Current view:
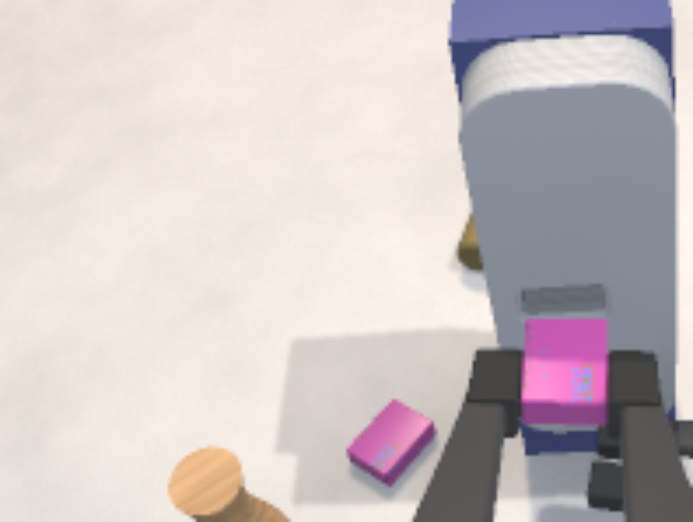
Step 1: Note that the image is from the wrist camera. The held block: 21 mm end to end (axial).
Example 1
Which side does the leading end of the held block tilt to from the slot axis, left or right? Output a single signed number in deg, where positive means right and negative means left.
3

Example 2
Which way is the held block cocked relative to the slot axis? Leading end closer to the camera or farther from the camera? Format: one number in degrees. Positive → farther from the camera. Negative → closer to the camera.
6

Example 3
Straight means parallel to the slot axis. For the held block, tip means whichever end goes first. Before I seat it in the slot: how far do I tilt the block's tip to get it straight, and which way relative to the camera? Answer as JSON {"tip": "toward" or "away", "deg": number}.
{"tip": "toward", "deg": 6}

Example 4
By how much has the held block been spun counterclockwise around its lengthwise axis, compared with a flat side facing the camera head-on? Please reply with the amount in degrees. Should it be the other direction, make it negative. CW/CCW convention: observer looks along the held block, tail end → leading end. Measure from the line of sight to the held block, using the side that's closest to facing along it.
1

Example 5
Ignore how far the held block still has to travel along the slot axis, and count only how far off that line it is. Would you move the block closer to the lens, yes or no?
No
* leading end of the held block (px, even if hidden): (566, 329)
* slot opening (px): (563, 304)
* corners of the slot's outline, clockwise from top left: (520, 293), (604, 288), (606, 315), (524, 320)

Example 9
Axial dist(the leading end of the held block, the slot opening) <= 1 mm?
no
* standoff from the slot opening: 18.1 mm
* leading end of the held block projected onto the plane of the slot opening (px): (564, 258)
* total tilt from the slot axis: 6 deg
